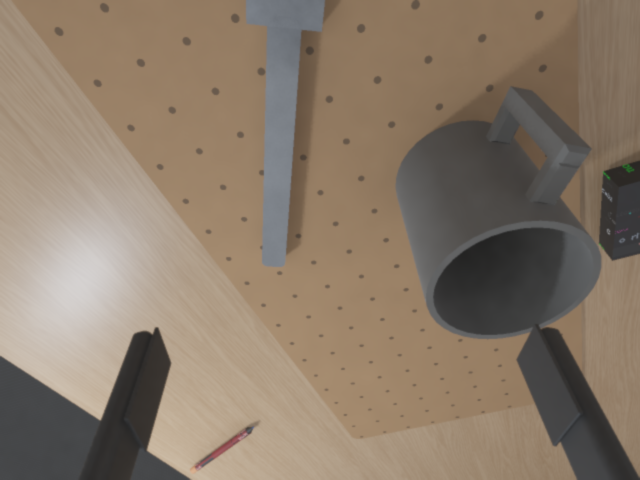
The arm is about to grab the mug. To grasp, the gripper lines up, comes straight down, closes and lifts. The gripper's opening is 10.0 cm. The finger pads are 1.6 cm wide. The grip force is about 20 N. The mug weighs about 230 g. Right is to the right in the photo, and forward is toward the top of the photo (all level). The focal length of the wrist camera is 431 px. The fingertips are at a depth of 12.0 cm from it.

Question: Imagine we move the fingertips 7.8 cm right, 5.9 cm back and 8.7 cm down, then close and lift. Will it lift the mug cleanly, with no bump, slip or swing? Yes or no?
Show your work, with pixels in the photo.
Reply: Open fingertips: (385, 272) and (574, 270)
Their height above the table: 7.3 cm
Way in: clear.
The fingers overlap it by 2.2 cm from their tips.
Width at the pads: 7.8 cm
Once gripped, the pads press on it about 10° from head-on.
Weight: about 230 g
Center of mass: (481, 209), 1.7 cm horizontally from the middle of where it's gripped
The pads can hold that.
Answer: Yes

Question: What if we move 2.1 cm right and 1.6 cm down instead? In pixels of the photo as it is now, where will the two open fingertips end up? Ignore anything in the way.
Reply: (248, 300) and (572, 298)

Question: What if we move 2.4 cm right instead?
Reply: (253, 344) and (609, 340)

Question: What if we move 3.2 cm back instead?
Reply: (188, 405) and (494, 401)

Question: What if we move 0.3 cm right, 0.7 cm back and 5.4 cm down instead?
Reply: (213, 236) and (474, 235)

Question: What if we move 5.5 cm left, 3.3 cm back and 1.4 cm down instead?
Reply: (39, 371) and (326, 368)

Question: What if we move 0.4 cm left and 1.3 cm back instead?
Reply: (163, 373) and (498, 369)
